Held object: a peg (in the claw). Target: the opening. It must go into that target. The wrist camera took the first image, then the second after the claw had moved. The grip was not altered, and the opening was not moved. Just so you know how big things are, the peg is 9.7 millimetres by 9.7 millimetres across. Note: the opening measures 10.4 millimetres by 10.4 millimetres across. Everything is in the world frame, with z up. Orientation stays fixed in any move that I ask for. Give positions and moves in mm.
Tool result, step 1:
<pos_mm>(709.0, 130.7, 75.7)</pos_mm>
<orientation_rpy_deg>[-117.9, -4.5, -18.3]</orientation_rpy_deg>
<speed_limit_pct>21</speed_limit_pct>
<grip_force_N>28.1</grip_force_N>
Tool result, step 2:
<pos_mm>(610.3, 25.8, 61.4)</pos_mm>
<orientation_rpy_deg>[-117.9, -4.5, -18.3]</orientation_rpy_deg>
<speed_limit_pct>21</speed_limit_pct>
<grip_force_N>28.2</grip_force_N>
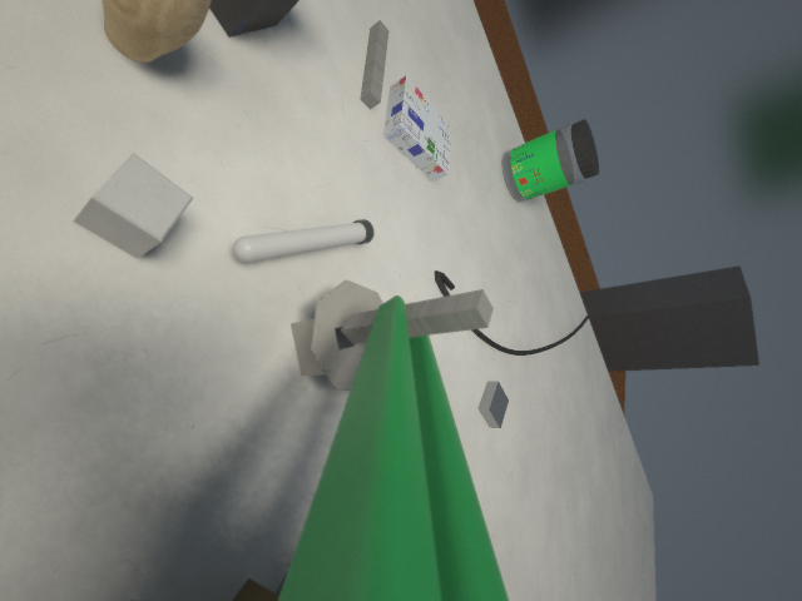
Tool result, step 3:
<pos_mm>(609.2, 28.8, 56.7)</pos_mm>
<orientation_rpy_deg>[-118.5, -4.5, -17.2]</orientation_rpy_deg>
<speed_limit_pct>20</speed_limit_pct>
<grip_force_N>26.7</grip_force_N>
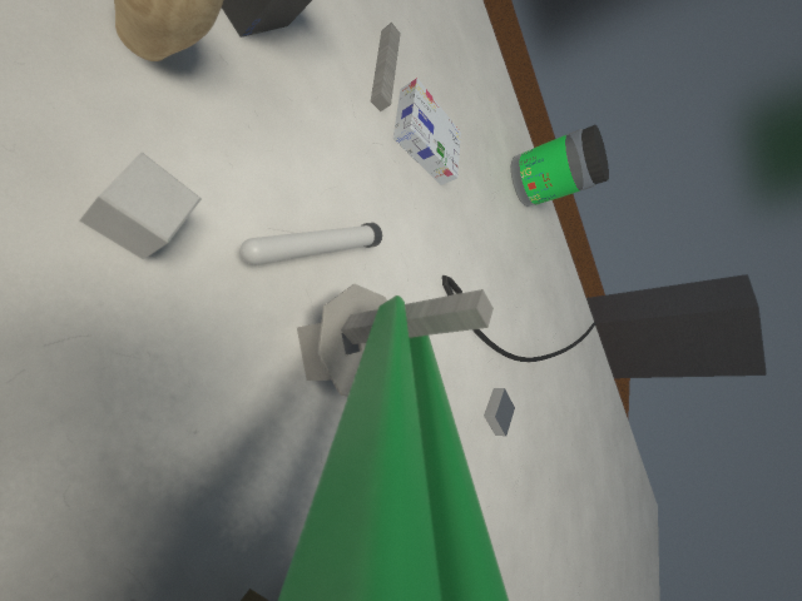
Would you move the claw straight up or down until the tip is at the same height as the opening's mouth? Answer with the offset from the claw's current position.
(0.0, 0.0, -1.9)
